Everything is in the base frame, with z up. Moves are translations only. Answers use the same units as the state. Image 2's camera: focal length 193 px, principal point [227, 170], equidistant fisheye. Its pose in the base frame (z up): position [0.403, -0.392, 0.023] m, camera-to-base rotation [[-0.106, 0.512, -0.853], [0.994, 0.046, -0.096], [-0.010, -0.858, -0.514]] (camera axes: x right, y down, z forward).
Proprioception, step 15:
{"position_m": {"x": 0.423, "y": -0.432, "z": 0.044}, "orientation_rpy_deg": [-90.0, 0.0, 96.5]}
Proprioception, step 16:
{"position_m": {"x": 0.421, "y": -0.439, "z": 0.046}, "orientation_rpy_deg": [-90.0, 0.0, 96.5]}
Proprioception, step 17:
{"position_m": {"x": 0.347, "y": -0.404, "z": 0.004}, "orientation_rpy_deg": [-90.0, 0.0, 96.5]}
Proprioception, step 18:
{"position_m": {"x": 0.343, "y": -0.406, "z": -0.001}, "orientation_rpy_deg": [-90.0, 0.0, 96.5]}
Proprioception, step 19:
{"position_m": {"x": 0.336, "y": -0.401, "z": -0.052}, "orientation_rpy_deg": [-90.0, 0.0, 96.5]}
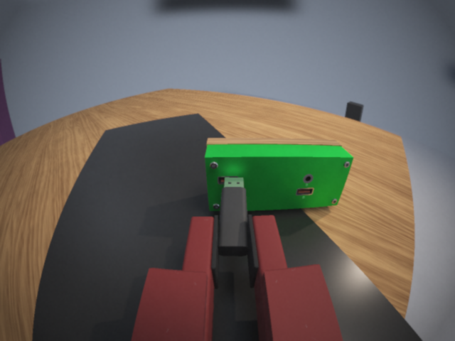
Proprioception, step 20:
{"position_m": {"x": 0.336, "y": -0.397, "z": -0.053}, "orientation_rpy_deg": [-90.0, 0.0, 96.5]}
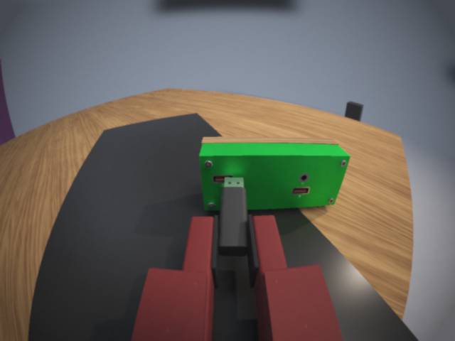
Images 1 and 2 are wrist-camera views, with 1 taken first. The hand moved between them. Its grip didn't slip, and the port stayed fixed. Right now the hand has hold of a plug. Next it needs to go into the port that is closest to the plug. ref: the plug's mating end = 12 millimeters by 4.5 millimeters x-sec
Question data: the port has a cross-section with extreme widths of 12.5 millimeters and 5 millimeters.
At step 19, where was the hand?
{"x": 0.336, "y": -0.401, "z": -0.052}

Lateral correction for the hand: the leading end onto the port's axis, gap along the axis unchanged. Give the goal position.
{"x": 0.337, "y": -0.404, "z": -0.054}
